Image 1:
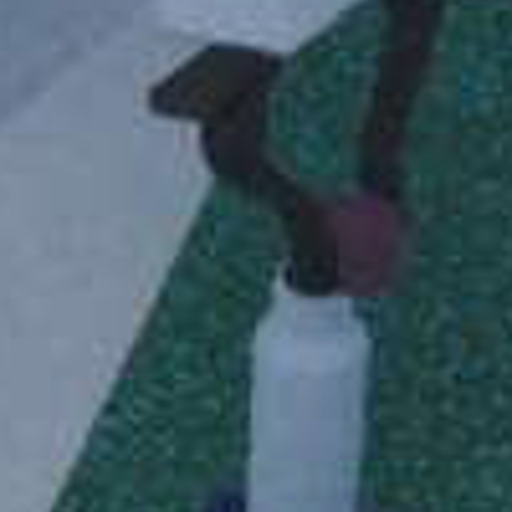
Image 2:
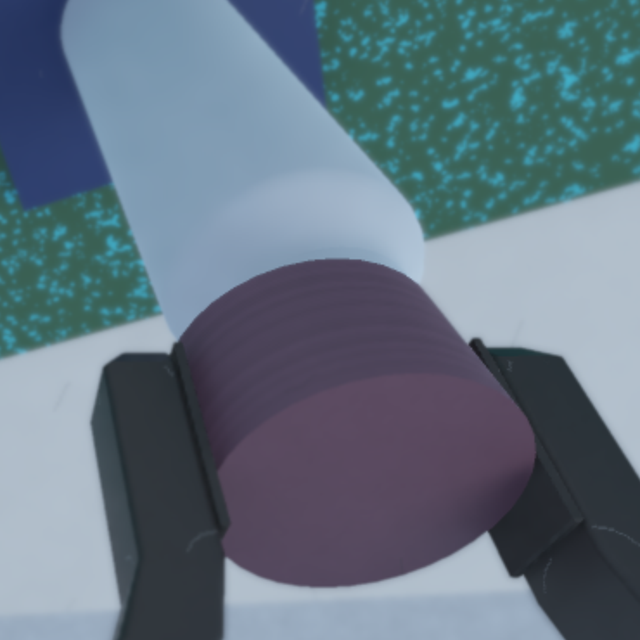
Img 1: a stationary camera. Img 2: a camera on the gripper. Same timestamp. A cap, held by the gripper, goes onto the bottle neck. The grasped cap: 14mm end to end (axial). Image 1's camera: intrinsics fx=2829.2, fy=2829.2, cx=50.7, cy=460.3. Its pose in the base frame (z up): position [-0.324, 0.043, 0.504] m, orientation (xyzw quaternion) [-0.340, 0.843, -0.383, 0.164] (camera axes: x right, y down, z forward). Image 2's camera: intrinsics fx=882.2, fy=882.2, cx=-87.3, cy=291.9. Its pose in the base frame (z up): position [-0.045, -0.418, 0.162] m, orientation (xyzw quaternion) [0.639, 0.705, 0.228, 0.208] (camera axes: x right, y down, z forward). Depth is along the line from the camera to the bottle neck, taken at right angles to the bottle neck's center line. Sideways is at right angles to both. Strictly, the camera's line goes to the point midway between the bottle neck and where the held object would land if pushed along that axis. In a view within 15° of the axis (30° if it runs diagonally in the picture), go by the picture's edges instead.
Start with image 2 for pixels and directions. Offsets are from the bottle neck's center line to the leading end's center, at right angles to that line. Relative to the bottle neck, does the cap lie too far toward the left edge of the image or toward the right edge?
It lies too far toward the left edge.
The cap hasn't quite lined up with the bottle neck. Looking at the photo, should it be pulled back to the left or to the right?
It should be pulled back to the right.
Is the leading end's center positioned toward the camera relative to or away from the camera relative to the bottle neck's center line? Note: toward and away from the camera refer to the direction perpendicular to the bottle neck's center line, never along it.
Toward
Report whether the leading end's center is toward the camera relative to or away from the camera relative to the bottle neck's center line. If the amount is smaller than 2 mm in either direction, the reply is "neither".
Toward
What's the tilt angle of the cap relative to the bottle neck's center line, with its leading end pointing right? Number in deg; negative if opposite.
0.0
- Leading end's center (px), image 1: (349, 267)
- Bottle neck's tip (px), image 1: (314, 274)
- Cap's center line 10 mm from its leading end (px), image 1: (351, 232)
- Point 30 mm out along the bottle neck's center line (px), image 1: (320, 168)
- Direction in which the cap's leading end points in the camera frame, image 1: [0.02, 0.76, 0.65]
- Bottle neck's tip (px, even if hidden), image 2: (365, 408)
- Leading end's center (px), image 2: (298, 367)
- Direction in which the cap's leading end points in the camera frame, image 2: [0.00, -0.59, 0.81]
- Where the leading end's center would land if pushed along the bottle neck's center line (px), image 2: (298, 366)
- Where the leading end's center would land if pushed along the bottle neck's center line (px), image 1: (349, 267)
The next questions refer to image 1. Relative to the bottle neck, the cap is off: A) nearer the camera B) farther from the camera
B
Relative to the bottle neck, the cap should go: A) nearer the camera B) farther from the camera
A
